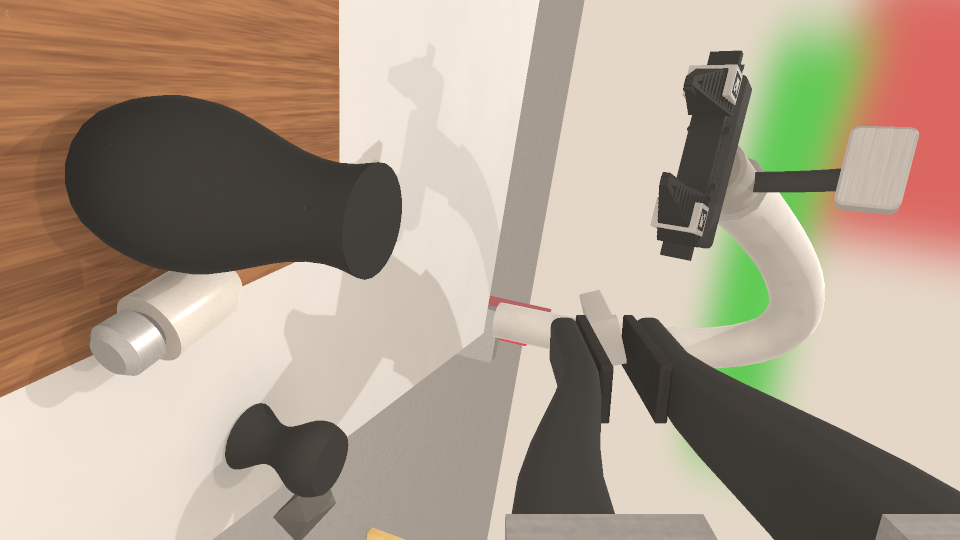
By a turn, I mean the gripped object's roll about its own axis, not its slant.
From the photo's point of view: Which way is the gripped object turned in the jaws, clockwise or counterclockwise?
counterclockwise
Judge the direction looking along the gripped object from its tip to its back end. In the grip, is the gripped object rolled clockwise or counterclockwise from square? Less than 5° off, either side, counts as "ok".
clockwise
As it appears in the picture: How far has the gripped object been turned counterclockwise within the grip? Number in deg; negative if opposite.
+15.3
